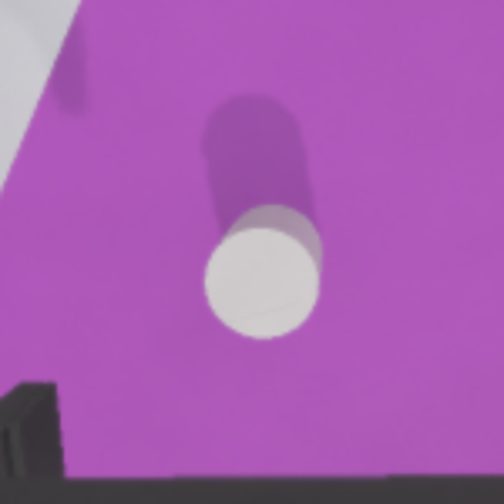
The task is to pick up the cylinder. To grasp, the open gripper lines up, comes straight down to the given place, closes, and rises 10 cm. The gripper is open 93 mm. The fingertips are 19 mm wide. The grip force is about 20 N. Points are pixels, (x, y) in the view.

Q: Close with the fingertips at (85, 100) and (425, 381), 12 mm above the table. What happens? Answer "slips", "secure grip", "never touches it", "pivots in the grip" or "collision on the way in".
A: secure grip
